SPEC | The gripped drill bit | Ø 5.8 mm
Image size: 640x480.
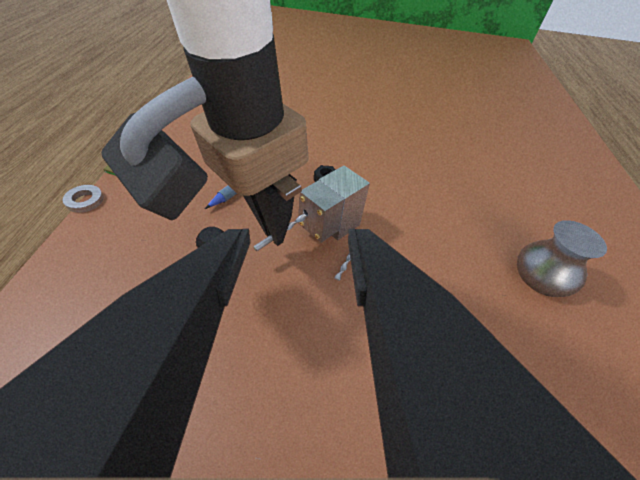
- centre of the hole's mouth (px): (305, 212)
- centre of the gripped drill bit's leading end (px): (304, 216)
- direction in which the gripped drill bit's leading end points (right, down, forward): [0.75, -0.54, 0.38]
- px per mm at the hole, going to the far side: 0.5
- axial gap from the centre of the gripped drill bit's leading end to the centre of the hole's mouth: 0 mm
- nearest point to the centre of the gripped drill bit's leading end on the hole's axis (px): (305, 213)
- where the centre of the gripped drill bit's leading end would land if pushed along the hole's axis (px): (305, 216)
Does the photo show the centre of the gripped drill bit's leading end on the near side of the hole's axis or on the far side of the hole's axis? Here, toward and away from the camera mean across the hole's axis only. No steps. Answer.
far side
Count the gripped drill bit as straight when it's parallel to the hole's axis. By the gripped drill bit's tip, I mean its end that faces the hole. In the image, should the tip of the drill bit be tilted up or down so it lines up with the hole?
down
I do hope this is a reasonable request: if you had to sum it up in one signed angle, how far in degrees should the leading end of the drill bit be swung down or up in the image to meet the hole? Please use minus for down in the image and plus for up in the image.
-2°
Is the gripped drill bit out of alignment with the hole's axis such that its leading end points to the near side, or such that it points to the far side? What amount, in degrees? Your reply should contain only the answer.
near side, 7 deg
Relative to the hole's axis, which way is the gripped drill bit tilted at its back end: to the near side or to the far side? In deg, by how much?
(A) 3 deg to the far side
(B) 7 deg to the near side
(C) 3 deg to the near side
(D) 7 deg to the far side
D
